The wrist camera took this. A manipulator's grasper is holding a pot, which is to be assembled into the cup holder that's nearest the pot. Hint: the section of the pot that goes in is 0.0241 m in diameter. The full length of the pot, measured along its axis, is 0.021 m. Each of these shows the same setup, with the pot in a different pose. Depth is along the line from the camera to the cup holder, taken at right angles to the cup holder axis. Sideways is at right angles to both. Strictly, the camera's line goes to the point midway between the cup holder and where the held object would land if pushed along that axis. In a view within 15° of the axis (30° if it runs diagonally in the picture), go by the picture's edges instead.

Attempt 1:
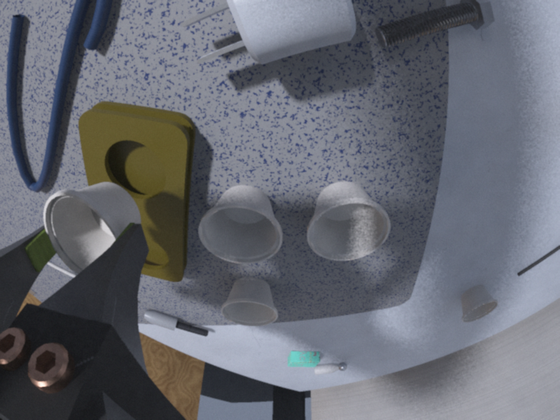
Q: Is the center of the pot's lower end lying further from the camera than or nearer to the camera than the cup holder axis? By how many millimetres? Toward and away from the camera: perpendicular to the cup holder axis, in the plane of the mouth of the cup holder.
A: 1.8 mm further
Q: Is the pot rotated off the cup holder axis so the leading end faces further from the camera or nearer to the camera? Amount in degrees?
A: 7° further
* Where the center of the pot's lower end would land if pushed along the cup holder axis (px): (136, 177)

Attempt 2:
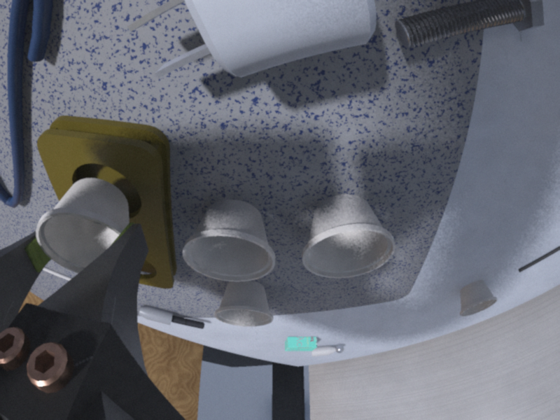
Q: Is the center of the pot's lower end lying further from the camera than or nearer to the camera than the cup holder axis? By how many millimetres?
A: 2.1 mm further
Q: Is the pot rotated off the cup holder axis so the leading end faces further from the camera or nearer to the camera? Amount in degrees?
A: 9° further
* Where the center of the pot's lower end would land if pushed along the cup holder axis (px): (101, 195)

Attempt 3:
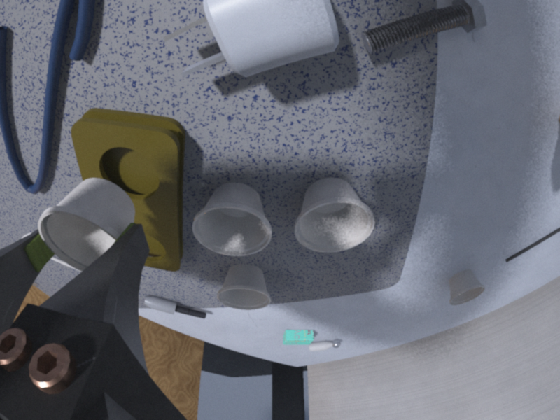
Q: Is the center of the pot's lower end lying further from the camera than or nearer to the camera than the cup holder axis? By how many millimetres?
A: 6.3 mm nearer
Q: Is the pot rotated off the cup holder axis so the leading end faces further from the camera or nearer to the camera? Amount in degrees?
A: 2° further
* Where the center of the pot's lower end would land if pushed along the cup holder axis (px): (128, 163)
